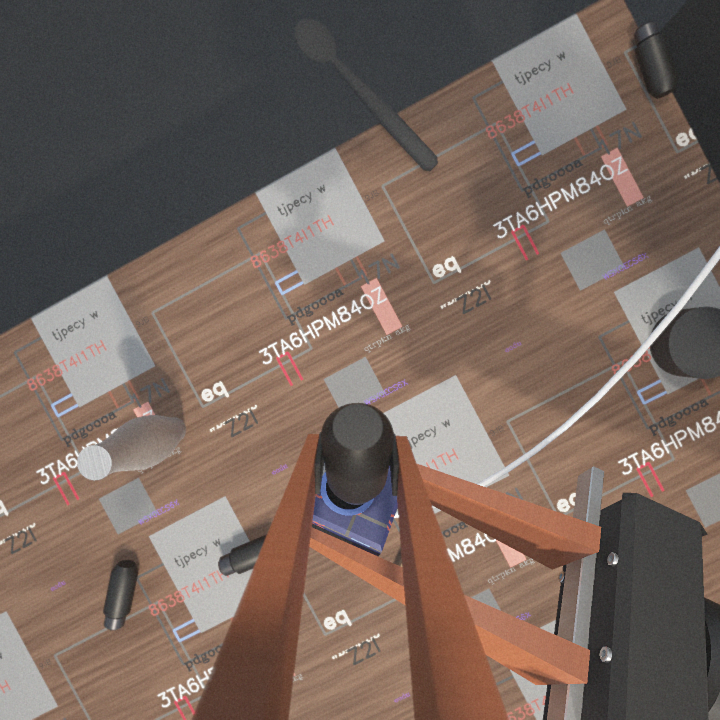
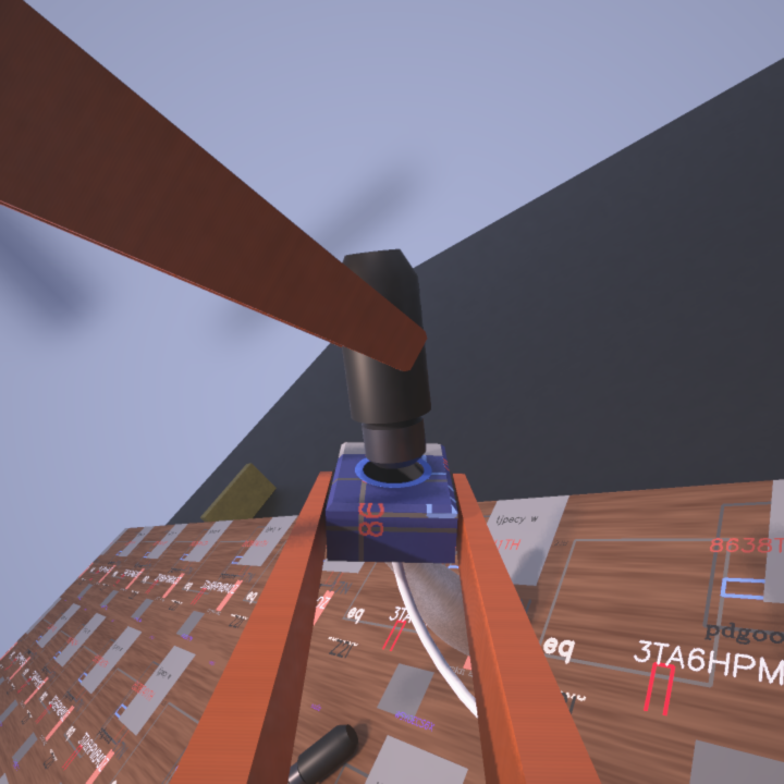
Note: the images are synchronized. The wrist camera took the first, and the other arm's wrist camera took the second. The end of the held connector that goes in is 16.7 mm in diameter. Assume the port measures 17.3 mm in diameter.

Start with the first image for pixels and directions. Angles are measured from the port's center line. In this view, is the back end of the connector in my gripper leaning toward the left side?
Yes
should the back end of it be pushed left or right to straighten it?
right
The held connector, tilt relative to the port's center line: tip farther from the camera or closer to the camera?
Farther
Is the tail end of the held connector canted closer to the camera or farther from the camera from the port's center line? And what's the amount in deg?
7° closer
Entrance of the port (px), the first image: [348, 487]
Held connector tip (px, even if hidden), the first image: [356, 484]
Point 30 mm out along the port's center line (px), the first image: [359, 454]
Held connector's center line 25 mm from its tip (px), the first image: [356, 462]
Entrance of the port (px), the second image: [393, 469]
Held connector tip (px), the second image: [397, 460]
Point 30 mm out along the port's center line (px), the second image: [395, 366]
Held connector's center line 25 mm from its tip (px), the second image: [386, 371]
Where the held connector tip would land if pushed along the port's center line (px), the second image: [396, 473]
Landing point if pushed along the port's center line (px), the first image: [355, 488]
